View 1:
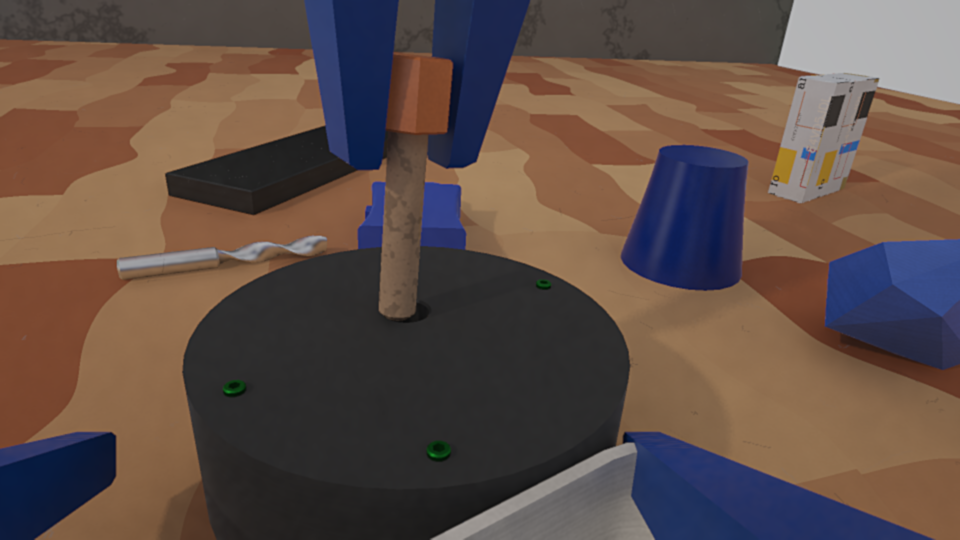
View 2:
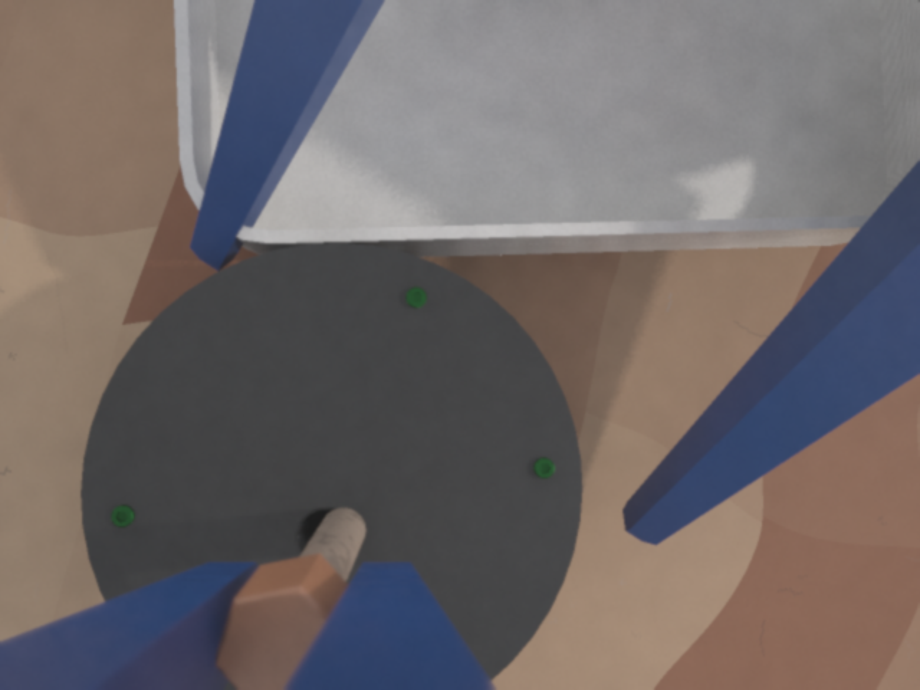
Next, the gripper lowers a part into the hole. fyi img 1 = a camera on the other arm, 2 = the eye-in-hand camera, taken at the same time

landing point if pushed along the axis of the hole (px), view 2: (344, 527)
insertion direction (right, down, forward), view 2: [-0.09, 0.01, 1.00]
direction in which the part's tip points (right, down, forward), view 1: [-0.10, 0.93, 0.34]
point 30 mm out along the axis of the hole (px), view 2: (312, 581)
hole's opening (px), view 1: (406, 310)
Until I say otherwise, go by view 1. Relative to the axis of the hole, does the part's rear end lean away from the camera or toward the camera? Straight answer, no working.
away
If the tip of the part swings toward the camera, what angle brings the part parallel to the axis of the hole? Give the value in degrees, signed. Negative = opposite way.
-5
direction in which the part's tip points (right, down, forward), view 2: [0.00, -0.04, 1.00]
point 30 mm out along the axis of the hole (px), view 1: (407, 188)
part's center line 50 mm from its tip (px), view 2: (291, 628)
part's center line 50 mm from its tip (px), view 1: (410, 92)
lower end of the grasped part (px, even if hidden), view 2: (344, 527)
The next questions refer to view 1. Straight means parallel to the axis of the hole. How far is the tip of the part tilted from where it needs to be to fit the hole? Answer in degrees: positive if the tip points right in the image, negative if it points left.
-3°
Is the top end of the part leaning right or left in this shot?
Right.
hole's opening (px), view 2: (326, 538)
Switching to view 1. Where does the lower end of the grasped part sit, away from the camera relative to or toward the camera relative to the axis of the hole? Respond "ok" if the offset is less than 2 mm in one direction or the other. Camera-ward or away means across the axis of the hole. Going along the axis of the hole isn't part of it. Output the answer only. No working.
toward
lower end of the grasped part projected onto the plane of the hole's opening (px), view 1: (396, 317)
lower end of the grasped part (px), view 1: (396, 315)
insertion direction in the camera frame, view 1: [-0.06, 0.90, 0.43]
